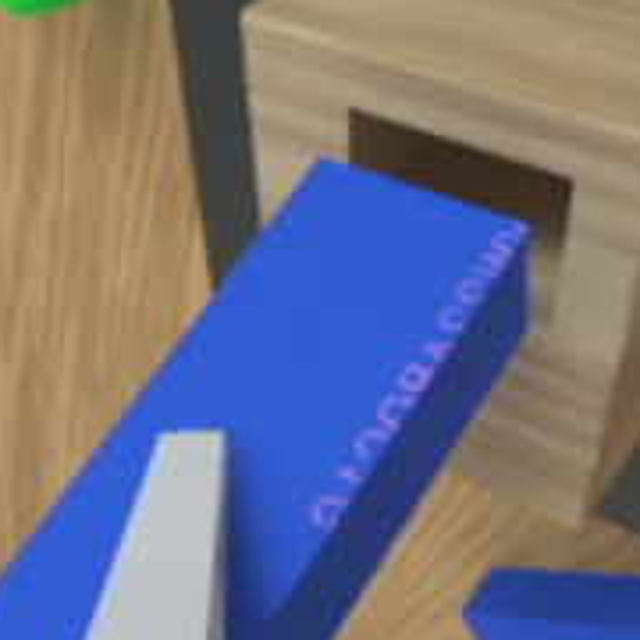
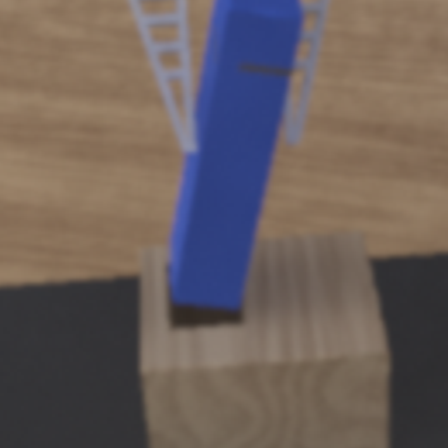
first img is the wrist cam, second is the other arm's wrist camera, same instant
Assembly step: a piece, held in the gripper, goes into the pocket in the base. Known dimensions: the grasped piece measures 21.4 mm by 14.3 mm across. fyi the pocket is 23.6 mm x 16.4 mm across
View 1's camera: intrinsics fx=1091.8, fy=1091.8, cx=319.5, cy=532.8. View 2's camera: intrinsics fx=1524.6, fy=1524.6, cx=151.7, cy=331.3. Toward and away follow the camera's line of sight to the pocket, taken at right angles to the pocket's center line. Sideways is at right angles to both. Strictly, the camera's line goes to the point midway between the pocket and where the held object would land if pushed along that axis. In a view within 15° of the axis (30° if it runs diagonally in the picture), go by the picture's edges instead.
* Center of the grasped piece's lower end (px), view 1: [427, 241]
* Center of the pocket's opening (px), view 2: [205, 293]
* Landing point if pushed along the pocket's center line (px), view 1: [451, 217]
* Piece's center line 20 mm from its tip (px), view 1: [317, 401]
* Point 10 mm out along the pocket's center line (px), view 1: [397, 273]
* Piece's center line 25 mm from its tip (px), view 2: [223, 178]
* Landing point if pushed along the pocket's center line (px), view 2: [204, 293]
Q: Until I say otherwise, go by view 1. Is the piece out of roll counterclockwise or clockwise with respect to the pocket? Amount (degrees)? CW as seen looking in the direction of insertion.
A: 0 deg
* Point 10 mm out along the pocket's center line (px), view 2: [202, 255]
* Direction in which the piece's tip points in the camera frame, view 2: [-0.14, 0.78, 0.60]
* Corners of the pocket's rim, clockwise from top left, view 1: [347, 105], [575, 179], [551, 325], [350, 248]
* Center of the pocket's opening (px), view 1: [451, 217]
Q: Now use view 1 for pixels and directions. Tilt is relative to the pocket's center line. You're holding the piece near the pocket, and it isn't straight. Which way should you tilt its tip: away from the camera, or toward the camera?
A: away
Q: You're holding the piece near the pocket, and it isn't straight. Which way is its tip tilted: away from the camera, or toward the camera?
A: toward
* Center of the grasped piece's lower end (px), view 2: [203, 276]
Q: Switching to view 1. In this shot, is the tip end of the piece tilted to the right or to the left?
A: It's tilted to the left.
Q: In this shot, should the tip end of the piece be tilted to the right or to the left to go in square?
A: It should be tilted to the right.
